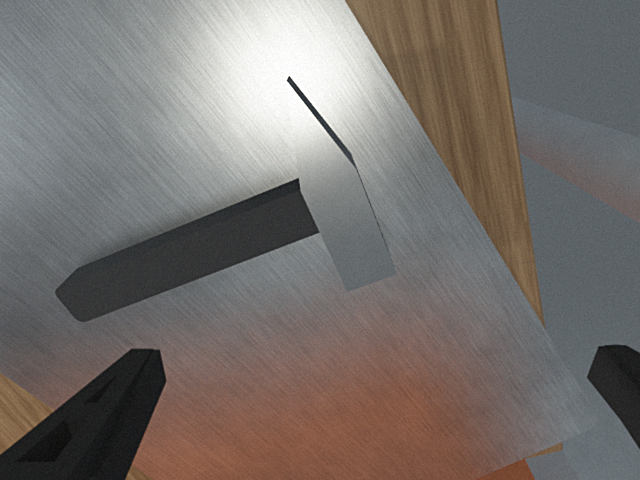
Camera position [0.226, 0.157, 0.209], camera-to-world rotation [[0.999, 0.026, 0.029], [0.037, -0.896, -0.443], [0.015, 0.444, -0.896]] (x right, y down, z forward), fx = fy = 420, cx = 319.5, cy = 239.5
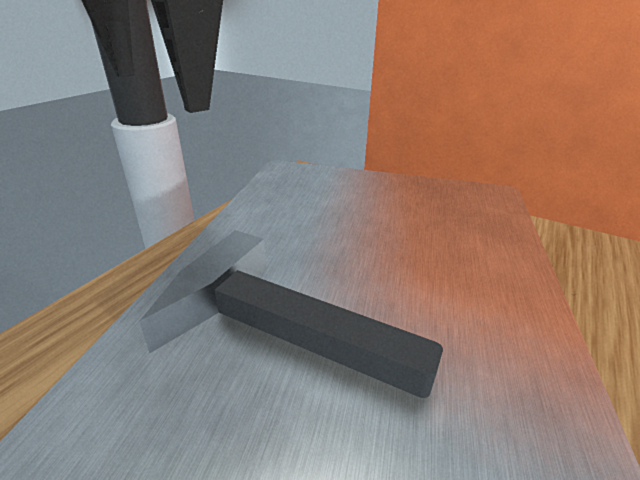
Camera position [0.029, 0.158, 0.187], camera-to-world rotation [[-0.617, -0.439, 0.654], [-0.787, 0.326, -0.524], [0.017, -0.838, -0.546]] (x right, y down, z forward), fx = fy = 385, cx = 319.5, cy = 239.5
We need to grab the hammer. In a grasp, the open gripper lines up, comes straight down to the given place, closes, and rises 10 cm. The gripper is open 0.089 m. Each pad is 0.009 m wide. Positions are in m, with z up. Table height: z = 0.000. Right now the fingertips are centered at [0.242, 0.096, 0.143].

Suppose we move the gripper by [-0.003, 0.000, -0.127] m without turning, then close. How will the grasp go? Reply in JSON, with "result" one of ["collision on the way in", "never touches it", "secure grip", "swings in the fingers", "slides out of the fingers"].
{"result": "secure grip"}
